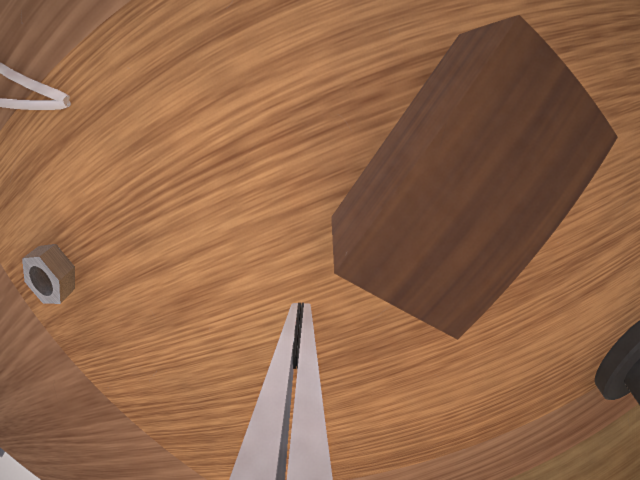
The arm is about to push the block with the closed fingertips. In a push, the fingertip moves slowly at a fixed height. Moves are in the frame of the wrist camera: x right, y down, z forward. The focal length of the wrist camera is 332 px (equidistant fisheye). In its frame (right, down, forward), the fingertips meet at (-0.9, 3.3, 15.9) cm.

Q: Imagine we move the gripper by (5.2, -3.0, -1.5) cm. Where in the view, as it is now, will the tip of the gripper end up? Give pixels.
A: (417, 246)

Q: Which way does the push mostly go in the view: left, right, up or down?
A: right

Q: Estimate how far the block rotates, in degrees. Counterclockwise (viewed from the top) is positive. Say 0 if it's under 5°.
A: 11

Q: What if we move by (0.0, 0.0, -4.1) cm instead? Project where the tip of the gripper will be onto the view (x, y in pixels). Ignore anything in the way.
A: (295, 330)
